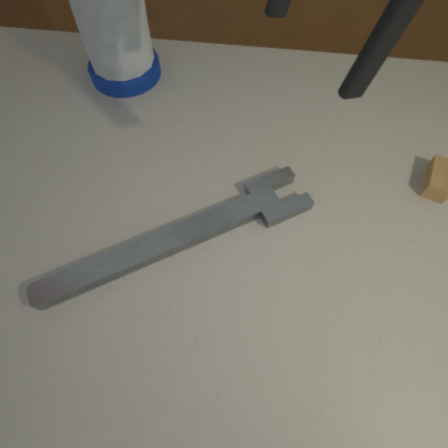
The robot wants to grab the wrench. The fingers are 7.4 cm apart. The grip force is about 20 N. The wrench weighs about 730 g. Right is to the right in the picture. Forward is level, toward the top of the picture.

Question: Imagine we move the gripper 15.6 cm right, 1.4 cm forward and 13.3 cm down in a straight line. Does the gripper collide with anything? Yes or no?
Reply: No
